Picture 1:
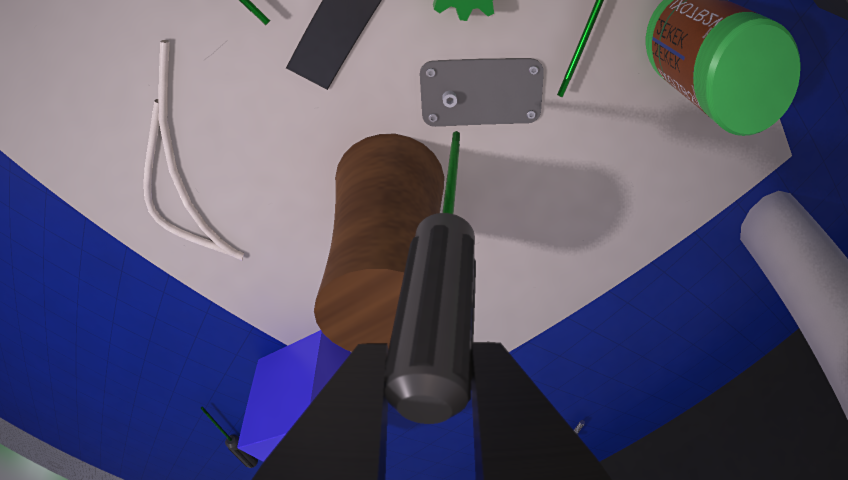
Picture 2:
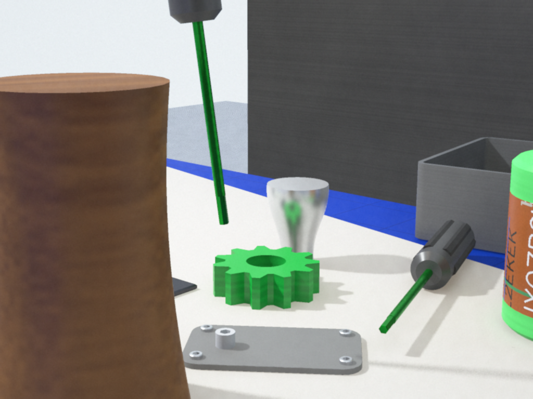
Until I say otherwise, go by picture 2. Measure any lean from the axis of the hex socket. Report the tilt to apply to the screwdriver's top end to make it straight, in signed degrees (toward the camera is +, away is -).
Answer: +2.6°
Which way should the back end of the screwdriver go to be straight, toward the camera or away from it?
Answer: Toward the camera, by 2.6°.
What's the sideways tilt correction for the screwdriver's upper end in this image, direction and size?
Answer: Right, 6.8°
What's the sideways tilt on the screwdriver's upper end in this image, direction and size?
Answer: Left, 6.8°
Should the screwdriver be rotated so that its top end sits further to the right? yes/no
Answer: yes
